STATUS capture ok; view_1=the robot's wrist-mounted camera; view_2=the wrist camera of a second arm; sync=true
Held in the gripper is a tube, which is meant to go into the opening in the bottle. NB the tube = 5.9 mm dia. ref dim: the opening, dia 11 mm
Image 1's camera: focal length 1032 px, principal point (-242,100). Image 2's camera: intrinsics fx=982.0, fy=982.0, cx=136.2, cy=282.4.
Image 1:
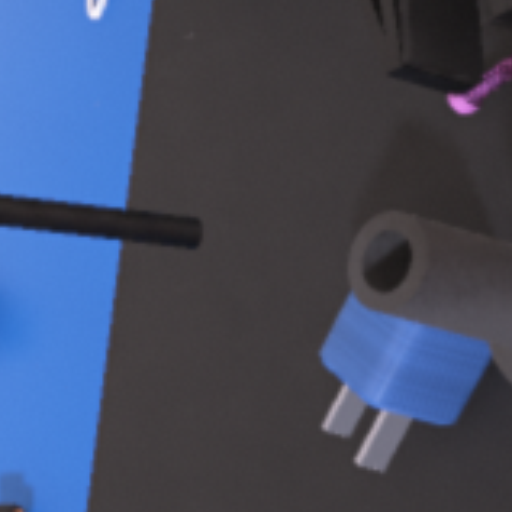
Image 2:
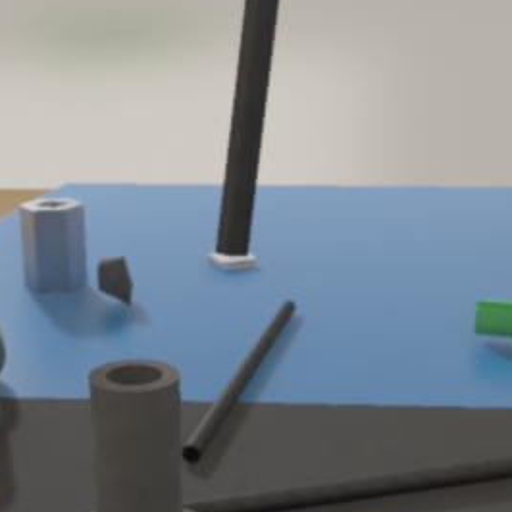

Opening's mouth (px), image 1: (386,261)
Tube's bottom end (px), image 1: (194,233)
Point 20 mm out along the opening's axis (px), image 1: (281,231)
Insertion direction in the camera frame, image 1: [0.96, 0.26, 0.13]
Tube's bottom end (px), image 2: (231,254)
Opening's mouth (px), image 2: (134,374)
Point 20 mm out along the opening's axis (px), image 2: (130,273)
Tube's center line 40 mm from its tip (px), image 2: (259,27)
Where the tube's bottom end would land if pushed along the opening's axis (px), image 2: (232,377)
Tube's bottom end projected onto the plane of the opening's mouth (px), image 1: (308,264)
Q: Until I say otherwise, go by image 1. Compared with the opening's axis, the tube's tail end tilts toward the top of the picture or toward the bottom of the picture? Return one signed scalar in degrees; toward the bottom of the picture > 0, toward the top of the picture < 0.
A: 8.5
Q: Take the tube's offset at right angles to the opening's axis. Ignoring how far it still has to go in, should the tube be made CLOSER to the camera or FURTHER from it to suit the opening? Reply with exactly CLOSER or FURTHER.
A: CLOSER
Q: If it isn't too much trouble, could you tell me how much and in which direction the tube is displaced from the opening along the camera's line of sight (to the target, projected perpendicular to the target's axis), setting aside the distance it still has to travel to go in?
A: 18.2 mm away from the camera
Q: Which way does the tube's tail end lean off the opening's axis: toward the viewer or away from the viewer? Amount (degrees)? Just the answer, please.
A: Away, 4.9°
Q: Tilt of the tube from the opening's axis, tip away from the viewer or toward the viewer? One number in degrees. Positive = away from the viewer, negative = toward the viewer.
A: -4.9
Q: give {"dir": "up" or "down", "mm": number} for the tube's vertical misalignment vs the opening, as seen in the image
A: {"dir": "down", "mm": 4.3}
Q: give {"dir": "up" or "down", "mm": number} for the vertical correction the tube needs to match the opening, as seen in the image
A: {"dir": "up", "mm": 4.3}
